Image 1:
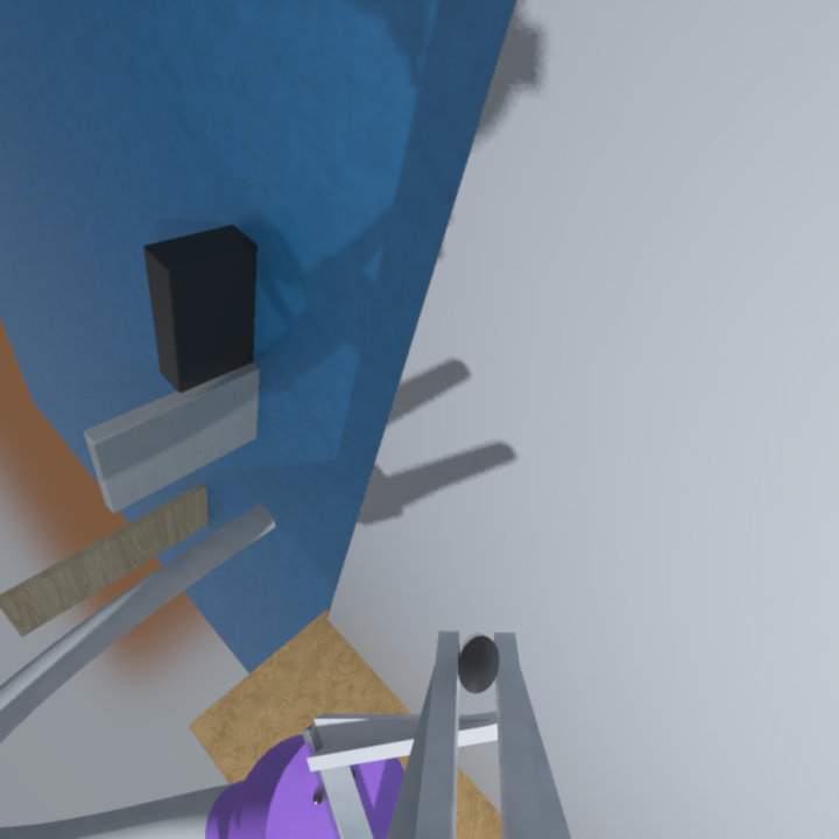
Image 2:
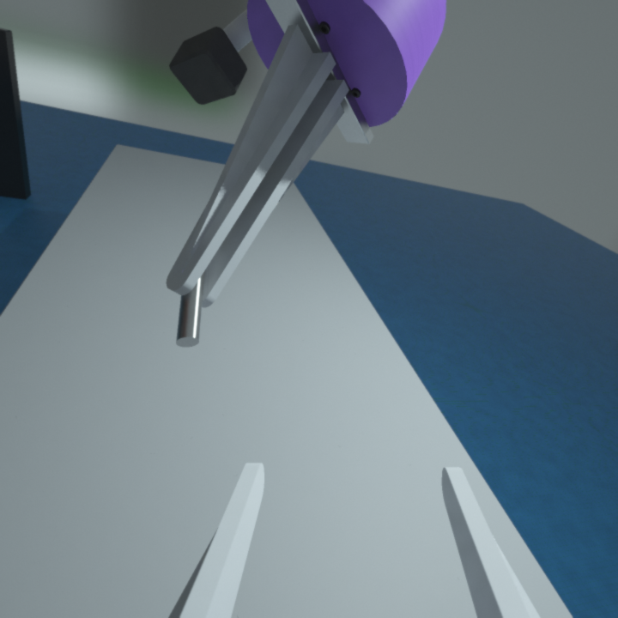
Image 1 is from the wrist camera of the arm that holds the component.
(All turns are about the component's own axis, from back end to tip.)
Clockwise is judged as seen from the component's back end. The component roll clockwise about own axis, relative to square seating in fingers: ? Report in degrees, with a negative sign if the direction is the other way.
17.7

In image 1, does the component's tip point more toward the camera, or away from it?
Away

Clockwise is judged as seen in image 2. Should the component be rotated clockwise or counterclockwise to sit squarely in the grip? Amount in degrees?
Clockwise, 17.7°

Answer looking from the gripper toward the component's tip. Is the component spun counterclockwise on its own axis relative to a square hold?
No

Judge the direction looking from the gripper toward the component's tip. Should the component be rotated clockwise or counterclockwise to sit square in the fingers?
Counterclockwise
